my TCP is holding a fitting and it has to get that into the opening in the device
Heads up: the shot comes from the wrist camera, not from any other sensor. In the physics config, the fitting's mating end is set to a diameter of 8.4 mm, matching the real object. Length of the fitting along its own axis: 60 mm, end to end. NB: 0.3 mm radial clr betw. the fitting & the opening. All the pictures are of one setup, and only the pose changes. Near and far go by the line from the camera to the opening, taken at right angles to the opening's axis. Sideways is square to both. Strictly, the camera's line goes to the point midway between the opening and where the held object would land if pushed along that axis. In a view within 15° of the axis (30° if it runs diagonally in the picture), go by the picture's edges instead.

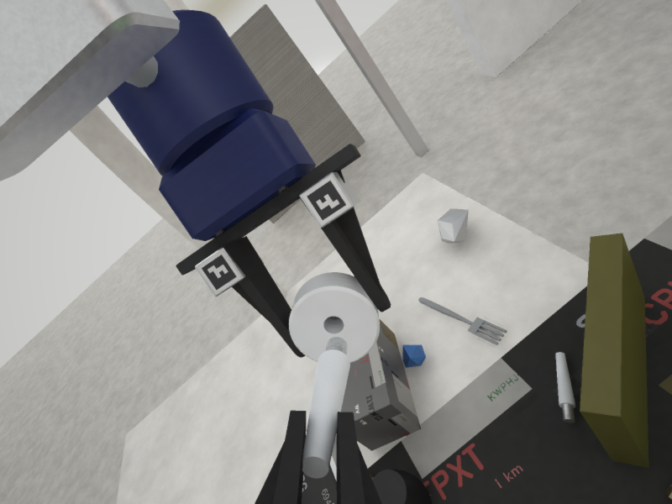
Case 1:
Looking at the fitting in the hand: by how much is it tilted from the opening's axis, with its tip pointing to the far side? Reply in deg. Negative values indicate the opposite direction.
2

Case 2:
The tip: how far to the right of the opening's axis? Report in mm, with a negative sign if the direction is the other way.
2

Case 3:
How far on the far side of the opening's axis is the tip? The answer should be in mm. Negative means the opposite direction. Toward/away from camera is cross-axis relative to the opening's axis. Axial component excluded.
-2

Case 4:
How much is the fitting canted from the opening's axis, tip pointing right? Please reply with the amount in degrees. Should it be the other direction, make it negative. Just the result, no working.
4
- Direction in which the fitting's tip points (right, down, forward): [0.12, -0.33, 0.94]

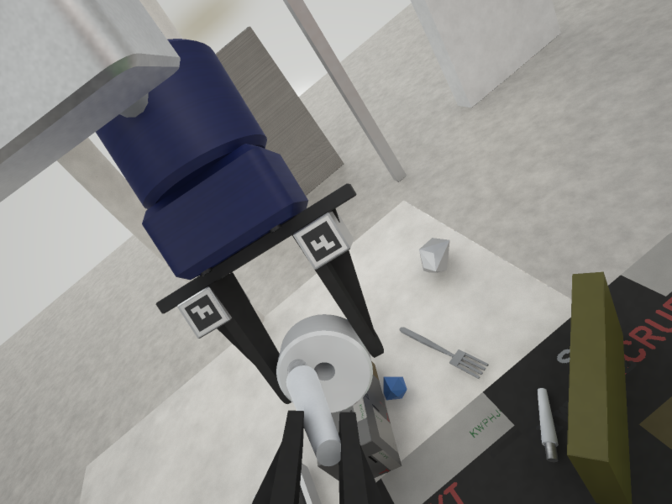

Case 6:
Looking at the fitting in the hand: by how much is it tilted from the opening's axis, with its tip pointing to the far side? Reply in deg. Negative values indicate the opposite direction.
14

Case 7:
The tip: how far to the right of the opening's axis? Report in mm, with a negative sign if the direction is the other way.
-11

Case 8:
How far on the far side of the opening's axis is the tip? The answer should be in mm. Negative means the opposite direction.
-4

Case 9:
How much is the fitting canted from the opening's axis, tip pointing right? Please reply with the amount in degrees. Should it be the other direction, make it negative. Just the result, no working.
-12
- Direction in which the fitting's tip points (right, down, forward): [-0.22, -0.09, 0.97]

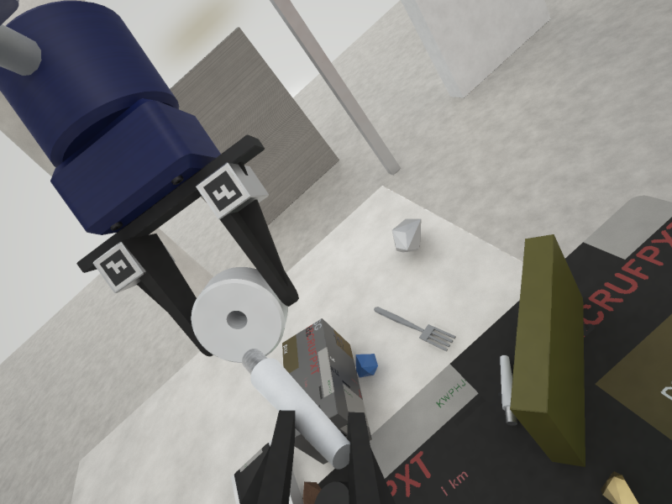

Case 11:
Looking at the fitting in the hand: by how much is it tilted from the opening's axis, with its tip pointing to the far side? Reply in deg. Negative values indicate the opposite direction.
16

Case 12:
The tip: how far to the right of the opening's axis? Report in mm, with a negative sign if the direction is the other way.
11

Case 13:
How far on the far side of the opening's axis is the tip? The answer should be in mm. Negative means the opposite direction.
1

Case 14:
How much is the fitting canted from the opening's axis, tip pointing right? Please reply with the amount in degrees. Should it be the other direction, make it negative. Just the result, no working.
-31
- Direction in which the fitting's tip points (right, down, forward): [-0.56, -0.24, 0.79]

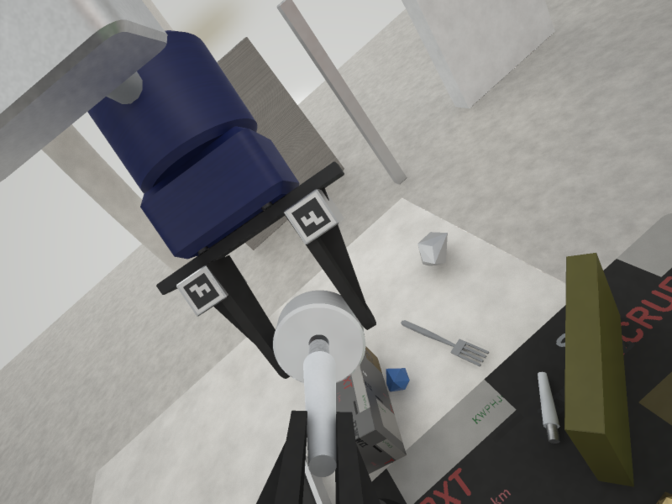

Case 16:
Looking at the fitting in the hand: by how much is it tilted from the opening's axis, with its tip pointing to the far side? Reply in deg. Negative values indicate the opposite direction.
0

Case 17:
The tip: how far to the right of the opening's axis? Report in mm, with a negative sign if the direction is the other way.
0

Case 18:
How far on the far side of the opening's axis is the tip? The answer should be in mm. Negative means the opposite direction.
-5

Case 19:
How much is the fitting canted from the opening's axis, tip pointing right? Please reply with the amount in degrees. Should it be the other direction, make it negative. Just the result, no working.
-2
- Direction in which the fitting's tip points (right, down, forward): [-0.04, -0.30, 0.95]

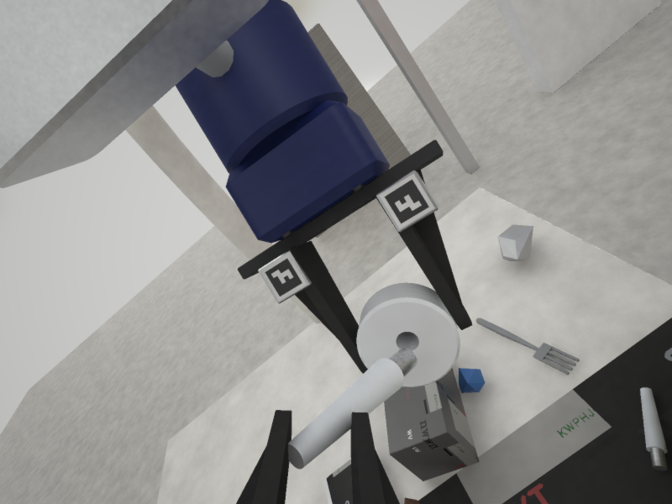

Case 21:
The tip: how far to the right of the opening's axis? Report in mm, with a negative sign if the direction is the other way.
0

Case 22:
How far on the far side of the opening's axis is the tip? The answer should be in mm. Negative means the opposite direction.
1

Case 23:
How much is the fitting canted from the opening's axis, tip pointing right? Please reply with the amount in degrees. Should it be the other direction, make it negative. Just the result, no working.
32
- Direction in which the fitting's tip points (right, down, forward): [0.66, -0.27, 0.70]

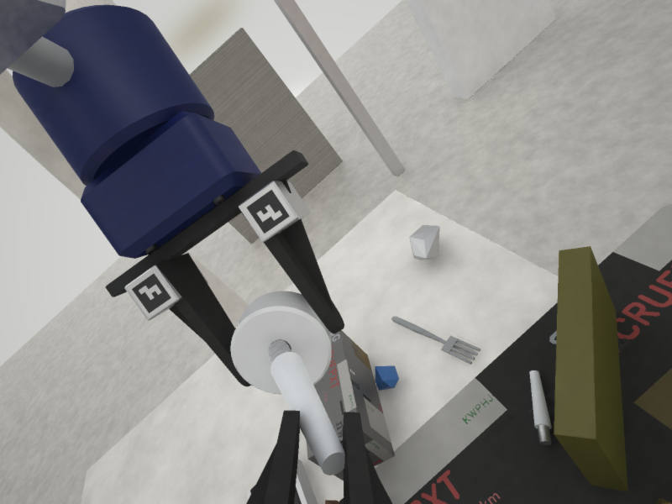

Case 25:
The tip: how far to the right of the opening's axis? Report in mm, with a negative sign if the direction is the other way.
-1

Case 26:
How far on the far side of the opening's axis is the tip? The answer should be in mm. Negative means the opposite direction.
-1

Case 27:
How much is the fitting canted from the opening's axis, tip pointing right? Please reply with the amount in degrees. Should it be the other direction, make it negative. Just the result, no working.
-21
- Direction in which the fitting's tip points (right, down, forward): [-0.36, -0.30, 0.88]

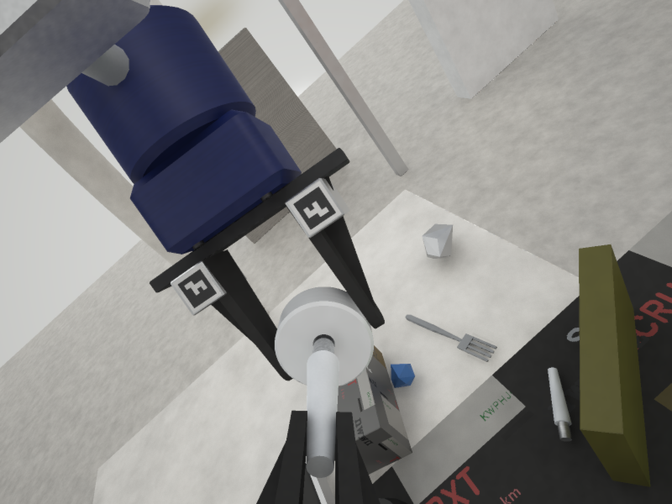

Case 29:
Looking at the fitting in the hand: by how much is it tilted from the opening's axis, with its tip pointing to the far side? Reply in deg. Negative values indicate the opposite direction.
0

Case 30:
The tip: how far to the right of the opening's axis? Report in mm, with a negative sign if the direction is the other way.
0

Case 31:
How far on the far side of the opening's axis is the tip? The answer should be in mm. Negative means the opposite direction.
0

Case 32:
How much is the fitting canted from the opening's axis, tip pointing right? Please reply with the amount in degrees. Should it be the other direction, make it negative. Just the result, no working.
0
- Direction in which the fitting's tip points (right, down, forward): [0.01, -0.31, 0.95]

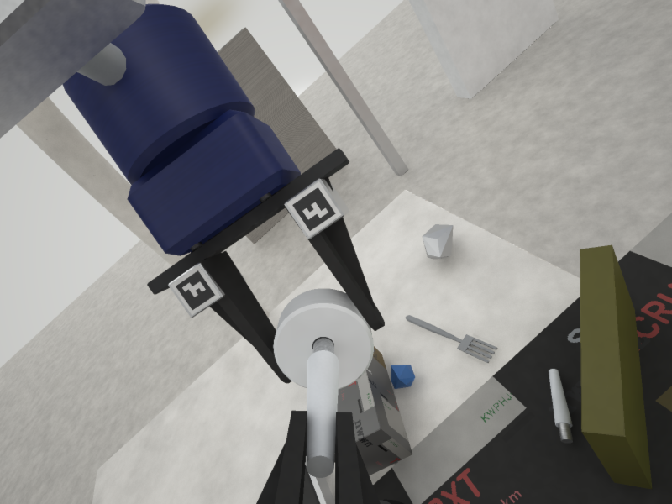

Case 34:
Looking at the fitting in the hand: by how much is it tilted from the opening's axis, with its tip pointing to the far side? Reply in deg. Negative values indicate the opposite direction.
0

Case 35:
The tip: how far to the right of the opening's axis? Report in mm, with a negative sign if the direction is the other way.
0

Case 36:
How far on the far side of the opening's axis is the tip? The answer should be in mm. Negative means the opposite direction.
0

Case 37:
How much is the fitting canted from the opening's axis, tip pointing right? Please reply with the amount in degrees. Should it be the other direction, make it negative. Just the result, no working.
0
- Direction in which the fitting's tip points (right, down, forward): [0.00, -0.31, 0.95]
